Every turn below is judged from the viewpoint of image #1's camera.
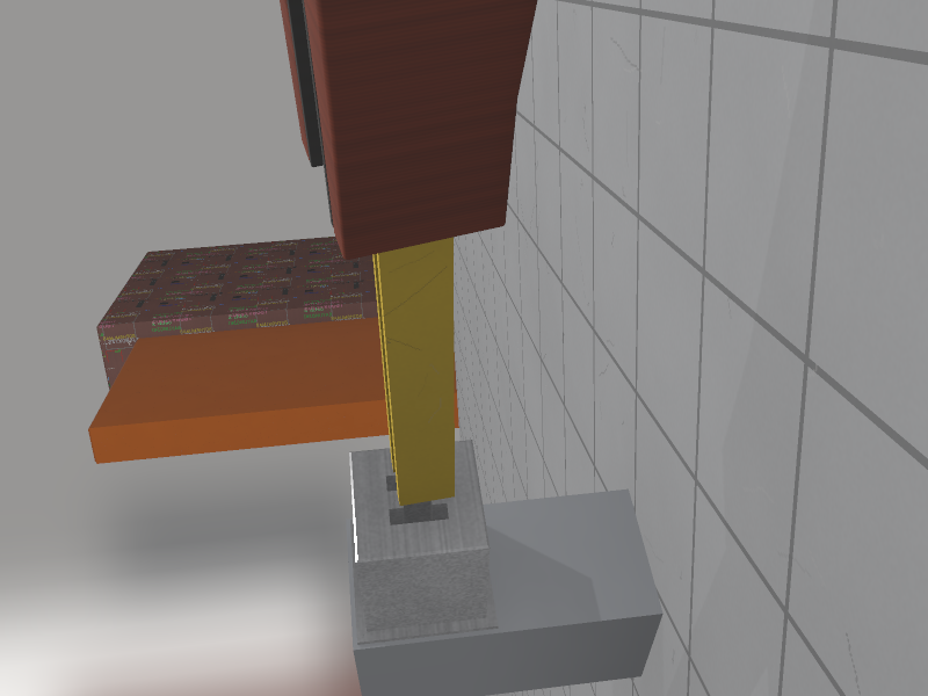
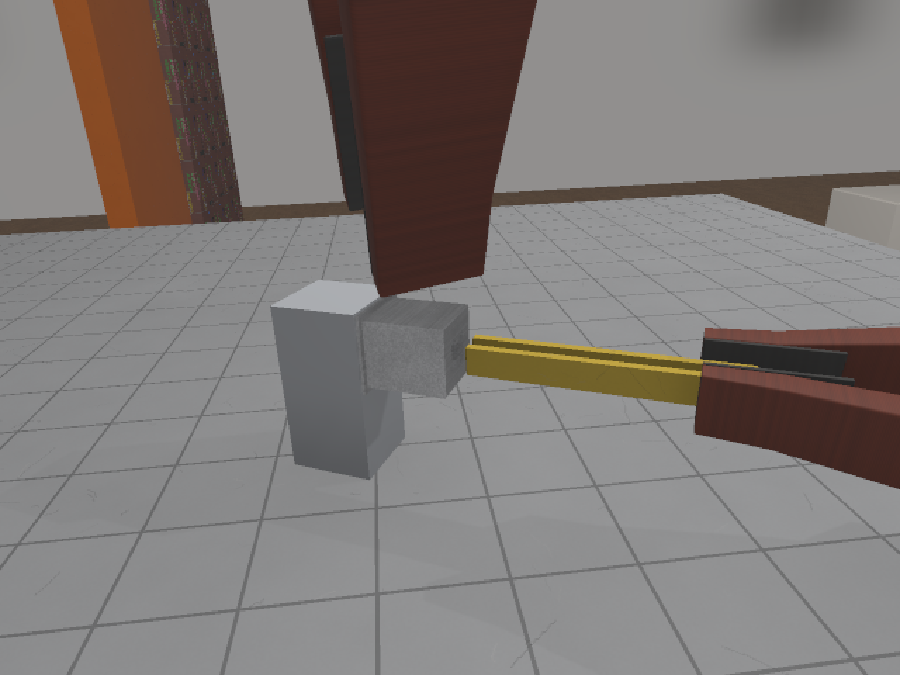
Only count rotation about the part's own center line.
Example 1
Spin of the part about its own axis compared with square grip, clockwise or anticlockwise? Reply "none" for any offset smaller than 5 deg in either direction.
Clockwise
